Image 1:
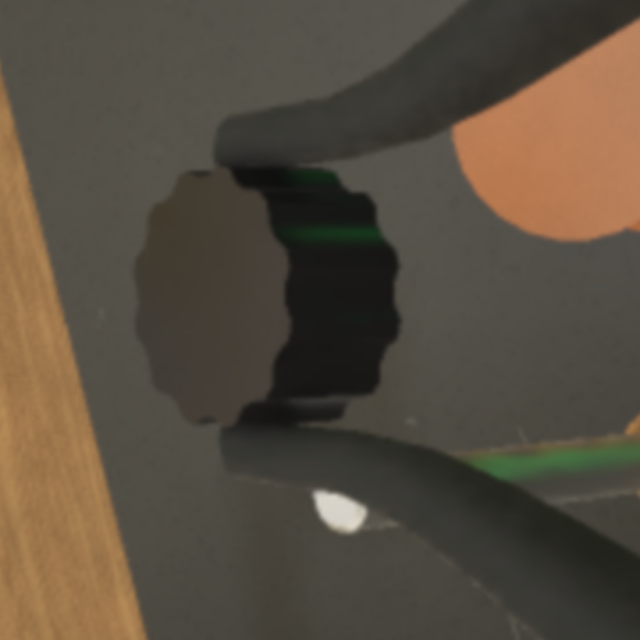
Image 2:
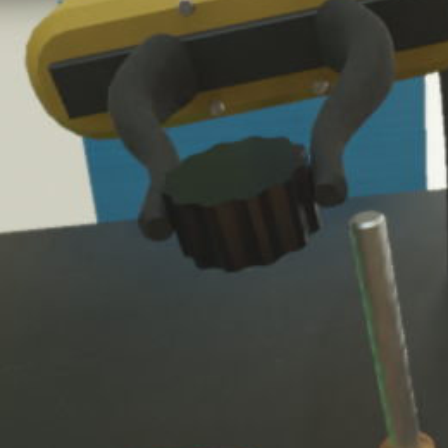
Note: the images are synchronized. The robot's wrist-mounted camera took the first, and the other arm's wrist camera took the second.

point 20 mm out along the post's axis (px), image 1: (195, 516)
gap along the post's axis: 0.0019 m
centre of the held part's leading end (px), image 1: (310, 295)
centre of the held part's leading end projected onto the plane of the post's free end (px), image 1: (322, 294)
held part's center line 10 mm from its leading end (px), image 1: (233, 296)
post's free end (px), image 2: (365, 217)
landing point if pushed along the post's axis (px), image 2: (254, 240)
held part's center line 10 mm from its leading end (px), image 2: (238, 185)
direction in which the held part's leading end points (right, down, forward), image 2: [0.18, 0.80, 0.58]
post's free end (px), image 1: (335, 499)
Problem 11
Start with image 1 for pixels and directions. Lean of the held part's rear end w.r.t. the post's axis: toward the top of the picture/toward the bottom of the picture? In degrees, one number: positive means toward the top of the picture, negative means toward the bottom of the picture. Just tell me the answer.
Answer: 1
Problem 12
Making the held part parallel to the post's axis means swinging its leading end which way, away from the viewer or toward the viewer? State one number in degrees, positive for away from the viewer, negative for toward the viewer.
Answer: 7
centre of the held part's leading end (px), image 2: (252, 231)
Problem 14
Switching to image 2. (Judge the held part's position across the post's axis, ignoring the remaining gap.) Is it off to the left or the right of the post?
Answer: left
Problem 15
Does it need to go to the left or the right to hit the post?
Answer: right
